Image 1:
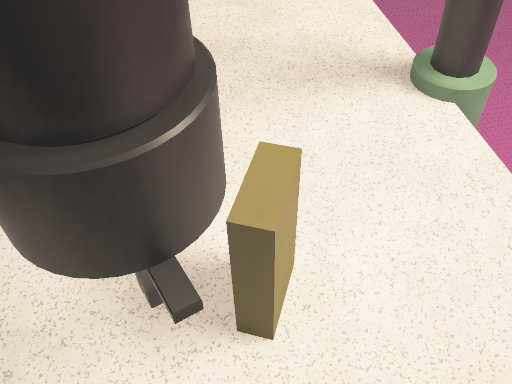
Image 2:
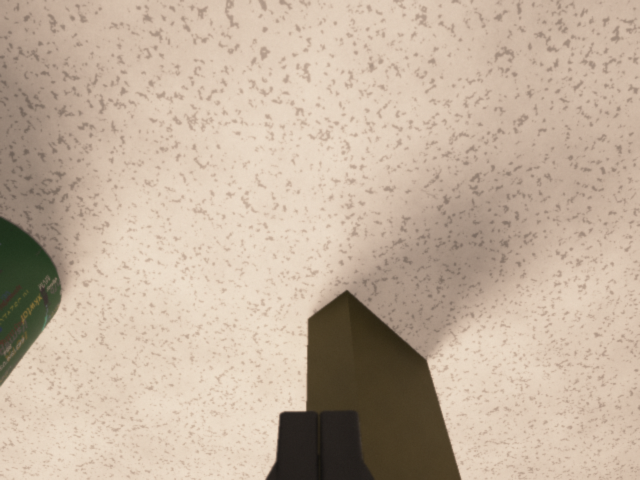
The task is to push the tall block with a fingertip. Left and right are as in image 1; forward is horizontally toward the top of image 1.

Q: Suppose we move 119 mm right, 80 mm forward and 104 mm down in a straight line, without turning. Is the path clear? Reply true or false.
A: false
